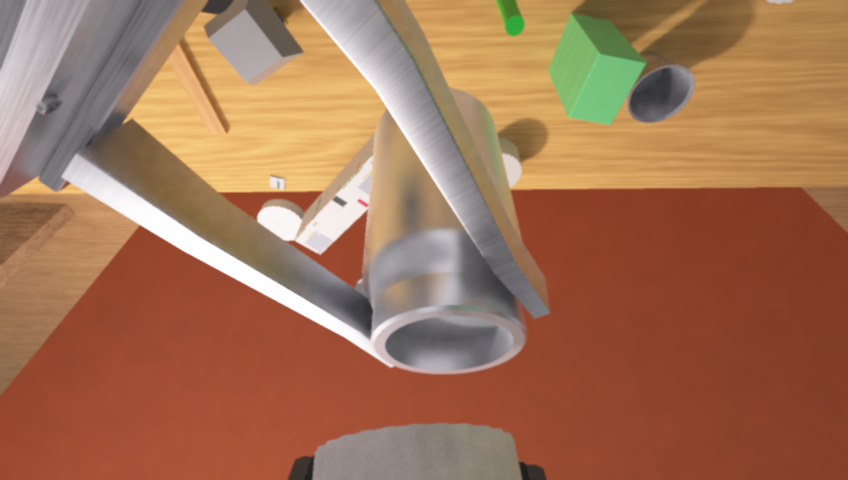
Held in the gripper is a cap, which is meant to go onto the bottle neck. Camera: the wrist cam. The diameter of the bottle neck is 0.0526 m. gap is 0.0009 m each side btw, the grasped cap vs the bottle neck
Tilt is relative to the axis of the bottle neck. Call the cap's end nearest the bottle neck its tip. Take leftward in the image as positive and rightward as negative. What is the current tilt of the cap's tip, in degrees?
3°

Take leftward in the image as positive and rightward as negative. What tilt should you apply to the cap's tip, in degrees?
-3°

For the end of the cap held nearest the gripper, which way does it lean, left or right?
right

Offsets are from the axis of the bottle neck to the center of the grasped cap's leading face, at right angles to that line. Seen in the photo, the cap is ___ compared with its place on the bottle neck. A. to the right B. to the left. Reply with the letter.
B

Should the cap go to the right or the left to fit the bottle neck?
It should go to the right.

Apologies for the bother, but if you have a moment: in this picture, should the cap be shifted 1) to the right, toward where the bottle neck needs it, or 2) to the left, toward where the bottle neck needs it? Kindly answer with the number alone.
1

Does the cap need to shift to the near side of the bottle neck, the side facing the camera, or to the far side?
near
